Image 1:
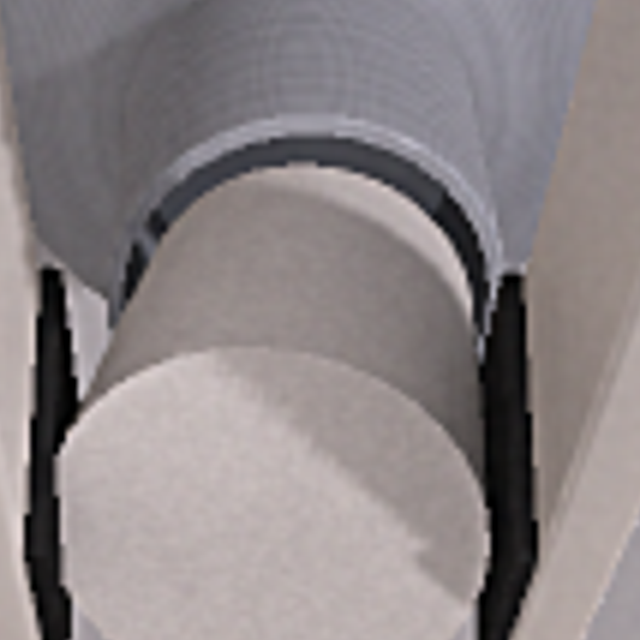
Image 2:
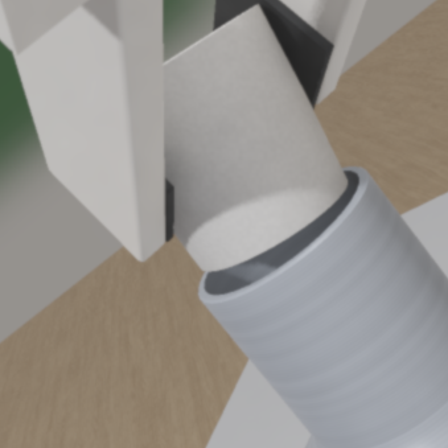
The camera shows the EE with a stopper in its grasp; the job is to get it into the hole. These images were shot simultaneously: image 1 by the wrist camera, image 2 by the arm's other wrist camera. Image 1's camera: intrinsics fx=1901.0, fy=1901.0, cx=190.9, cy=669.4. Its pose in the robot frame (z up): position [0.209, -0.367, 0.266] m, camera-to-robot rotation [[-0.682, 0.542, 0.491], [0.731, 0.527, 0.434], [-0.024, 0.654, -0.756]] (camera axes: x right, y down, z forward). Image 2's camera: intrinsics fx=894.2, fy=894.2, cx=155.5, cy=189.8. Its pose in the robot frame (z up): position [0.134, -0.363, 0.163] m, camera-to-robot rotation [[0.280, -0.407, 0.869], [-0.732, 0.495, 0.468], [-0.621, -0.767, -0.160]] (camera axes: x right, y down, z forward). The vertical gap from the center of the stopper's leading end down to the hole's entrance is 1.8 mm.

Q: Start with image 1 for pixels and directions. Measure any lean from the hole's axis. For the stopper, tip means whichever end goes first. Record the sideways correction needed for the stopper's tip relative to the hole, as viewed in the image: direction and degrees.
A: Left, 6.8°

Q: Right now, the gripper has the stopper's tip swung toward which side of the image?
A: Right

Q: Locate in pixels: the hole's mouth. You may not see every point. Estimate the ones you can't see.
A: (305, 306)

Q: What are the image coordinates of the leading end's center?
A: (306, 317)

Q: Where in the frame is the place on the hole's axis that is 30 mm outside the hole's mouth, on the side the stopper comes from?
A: (314, 513)

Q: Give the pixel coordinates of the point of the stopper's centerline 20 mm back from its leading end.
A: (281, 450)

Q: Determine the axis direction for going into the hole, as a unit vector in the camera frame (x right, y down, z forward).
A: [0.02, -0.65, 0.76]

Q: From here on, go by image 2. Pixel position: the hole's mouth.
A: (279, 231)

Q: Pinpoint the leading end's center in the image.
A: (272, 223)

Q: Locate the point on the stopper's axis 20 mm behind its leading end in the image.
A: (208, 119)

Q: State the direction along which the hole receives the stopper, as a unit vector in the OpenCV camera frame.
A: [0.62, 0.77, 0.16]

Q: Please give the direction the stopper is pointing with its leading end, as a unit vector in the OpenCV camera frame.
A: [0.53, 0.84, 0.12]

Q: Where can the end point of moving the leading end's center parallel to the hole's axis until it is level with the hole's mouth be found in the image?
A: (279, 231)

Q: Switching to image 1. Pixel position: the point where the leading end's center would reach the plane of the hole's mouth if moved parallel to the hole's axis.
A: (306, 306)
